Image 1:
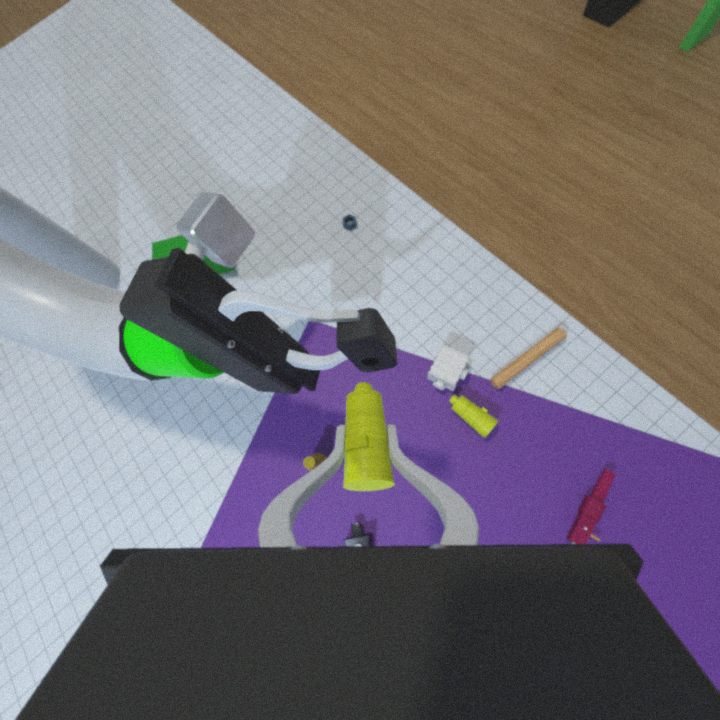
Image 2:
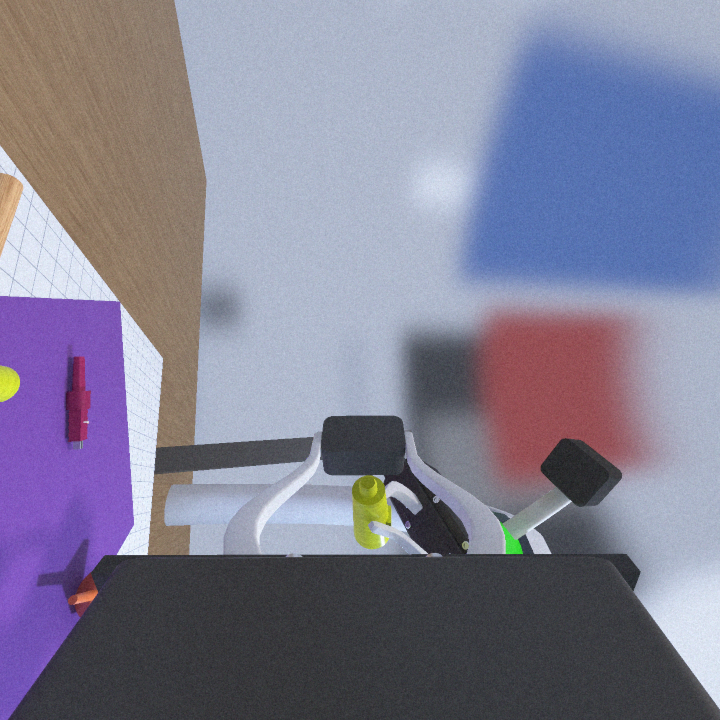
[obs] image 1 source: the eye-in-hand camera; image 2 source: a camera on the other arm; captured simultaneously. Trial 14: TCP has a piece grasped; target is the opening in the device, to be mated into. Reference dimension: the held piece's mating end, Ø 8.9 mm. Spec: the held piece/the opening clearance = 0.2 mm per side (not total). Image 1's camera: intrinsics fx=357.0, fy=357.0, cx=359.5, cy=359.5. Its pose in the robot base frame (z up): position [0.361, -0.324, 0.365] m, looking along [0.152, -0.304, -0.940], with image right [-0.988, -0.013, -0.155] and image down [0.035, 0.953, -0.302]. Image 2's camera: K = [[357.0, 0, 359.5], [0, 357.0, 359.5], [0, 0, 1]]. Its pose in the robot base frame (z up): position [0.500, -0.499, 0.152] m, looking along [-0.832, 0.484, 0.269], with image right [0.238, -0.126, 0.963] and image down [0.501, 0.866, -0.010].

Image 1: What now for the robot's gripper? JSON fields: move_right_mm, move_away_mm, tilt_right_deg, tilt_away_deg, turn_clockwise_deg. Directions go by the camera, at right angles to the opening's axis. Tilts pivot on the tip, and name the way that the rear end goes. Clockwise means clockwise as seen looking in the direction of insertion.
{"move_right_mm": 3.8, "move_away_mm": 7.3, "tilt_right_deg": -2, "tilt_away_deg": 4, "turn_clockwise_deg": 0}

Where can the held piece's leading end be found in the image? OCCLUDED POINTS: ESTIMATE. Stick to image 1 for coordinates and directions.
(363, 385)

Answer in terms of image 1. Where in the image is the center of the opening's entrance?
(370, 362)

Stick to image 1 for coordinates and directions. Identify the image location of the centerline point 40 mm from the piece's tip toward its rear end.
(368, 470)

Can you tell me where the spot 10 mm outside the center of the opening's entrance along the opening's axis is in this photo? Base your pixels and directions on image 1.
(371, 380)

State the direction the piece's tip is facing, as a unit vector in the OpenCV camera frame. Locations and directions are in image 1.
[-0.05, -0.86, 0.52]

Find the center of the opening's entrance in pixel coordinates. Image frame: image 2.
(350, 459)

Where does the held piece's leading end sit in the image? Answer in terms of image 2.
(367, 482)

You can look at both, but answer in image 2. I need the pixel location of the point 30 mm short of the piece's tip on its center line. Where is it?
(370, 515)

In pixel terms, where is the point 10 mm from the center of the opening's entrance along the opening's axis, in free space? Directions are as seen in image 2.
(350, 473)

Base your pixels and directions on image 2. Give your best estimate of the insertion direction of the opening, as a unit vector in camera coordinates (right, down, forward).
[-0.01, -0.82, -0.57]

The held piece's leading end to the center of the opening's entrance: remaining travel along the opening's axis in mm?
15.9 mm

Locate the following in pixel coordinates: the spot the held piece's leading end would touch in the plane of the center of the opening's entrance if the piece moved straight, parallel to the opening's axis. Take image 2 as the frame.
(367, 460)

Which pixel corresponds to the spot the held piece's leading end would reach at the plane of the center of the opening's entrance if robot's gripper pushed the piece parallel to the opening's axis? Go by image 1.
(362, 356)
